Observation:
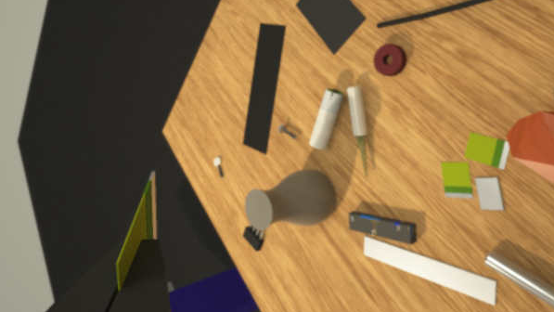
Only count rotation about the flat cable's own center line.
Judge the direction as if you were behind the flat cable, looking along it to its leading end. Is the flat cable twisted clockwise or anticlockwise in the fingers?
Clockwise
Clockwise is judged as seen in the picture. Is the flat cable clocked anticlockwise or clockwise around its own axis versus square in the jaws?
Clockwise
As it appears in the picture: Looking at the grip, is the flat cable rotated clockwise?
Yes
